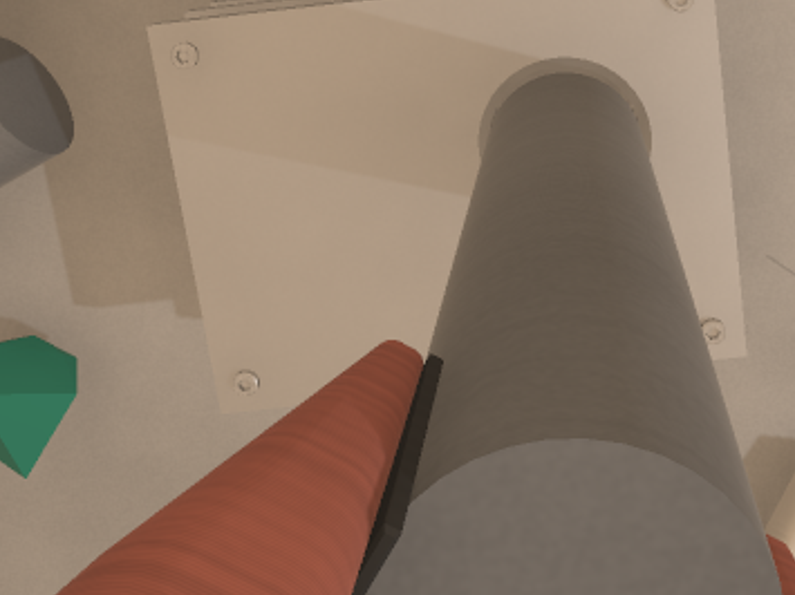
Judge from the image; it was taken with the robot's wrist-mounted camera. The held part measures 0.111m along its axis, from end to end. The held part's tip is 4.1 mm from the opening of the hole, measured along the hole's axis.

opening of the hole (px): (565, 142)
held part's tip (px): (565, 148)
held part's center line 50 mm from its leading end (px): (566, 259)
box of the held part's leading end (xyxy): [487, 72, 642, 222]
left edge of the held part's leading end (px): (487, 148)
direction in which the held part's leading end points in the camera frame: [0.00, -0.19, 0.98]
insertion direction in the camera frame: [0.00, -0.19, 0.98]
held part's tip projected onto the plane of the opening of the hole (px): (565, 142)
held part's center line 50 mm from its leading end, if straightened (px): (566, 259)
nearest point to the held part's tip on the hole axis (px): (565, 148)
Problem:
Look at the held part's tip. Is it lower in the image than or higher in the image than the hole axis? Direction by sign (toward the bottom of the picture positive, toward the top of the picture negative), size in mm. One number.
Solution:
0.0
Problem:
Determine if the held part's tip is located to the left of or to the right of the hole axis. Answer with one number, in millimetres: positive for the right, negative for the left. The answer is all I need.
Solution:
0.0
